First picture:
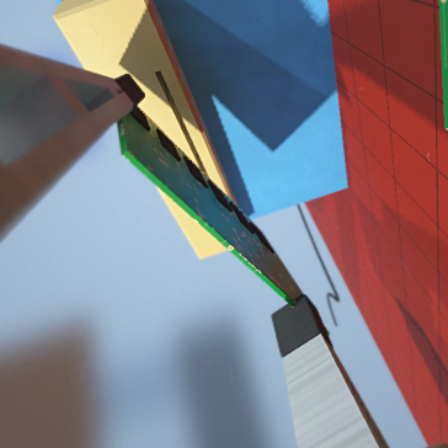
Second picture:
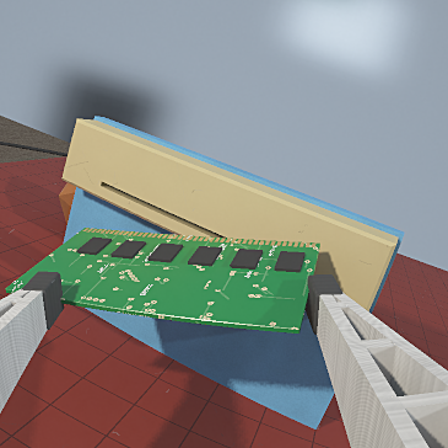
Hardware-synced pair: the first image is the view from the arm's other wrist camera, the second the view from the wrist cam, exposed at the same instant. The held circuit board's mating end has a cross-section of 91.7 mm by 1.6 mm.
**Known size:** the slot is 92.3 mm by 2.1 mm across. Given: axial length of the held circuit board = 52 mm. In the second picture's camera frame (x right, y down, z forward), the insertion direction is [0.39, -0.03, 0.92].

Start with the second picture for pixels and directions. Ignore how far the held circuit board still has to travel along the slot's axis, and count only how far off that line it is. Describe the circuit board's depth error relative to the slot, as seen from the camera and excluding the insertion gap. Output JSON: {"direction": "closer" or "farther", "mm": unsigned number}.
{"direction": "closer", "mm": 5.5}
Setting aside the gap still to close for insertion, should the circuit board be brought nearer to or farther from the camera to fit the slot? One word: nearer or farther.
farther
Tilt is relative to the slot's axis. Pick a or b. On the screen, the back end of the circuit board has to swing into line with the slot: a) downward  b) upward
b
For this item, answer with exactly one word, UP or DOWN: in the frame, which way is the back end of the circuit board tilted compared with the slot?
DOWN
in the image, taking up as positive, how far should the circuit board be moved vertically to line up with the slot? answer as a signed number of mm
+4.8 mm
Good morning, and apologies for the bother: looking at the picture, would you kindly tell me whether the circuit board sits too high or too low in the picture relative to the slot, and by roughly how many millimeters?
Too low, by 4.8 mm
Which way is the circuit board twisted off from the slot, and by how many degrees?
Counterclockwise, 17°
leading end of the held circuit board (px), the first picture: [197, 169]
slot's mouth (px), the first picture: [198, 160]
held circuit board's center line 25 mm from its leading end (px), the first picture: [217, 205]
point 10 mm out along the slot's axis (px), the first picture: [202, 177]
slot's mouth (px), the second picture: [191, 224]
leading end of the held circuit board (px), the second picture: [193, 237]
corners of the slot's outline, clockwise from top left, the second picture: [104, 182], [295, 267], [294, 272], [103, 187]
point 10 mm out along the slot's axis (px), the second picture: [179, 228]
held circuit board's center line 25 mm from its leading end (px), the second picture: [167, 269]
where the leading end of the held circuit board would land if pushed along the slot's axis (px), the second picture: [207, 232]
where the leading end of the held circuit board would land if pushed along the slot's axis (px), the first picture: [194, 148]
